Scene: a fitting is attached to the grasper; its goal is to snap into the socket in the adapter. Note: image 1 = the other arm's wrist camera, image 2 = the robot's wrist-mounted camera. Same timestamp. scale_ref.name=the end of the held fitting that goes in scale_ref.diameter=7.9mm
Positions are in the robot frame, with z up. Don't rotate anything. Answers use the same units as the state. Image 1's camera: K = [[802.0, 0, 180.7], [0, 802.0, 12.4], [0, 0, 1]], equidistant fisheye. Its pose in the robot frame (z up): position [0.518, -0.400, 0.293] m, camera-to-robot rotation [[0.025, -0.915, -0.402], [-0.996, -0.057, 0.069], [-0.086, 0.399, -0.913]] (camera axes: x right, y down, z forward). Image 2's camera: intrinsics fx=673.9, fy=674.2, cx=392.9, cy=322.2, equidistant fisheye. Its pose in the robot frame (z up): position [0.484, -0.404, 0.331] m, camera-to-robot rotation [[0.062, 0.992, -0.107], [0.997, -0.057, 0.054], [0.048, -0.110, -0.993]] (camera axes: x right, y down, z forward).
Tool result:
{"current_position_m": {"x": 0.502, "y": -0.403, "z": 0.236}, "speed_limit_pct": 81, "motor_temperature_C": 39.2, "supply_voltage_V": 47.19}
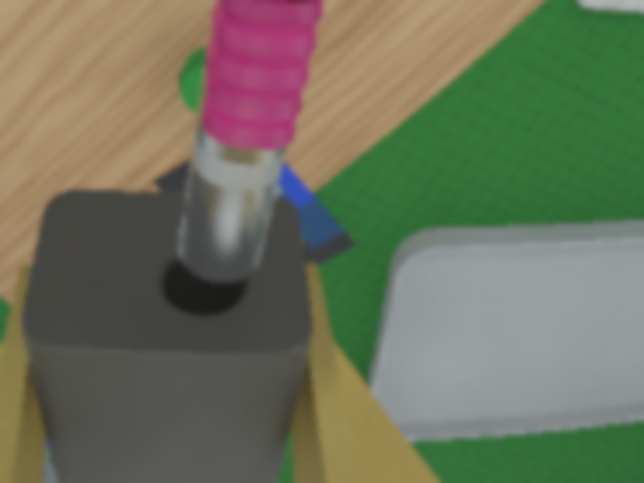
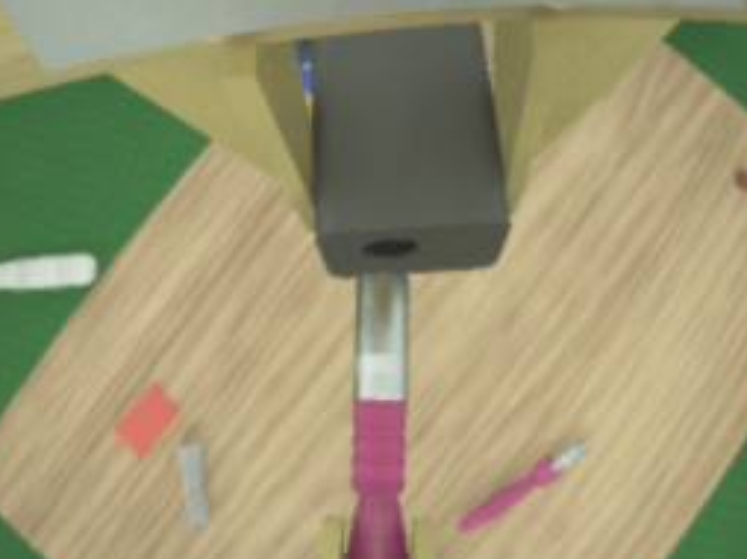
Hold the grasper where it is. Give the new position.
{"x": 0.502, "y": -0.403, "z": 0.236}
